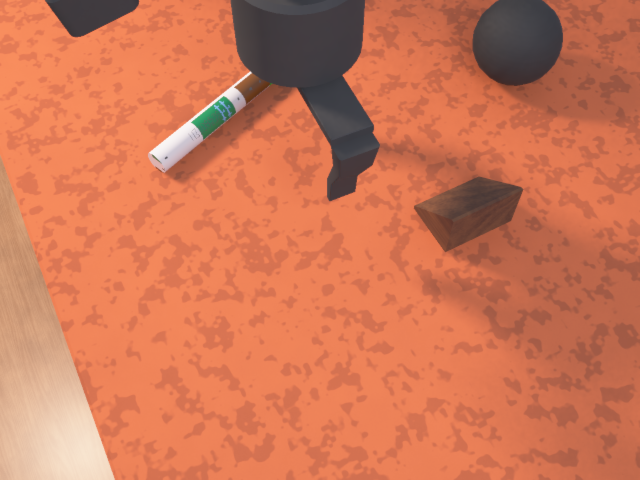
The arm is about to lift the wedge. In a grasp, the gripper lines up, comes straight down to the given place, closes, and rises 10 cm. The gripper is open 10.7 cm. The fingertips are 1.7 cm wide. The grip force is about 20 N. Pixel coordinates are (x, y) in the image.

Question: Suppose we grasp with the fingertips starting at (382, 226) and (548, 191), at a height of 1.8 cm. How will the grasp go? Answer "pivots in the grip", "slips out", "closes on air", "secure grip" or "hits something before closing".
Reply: secure grip
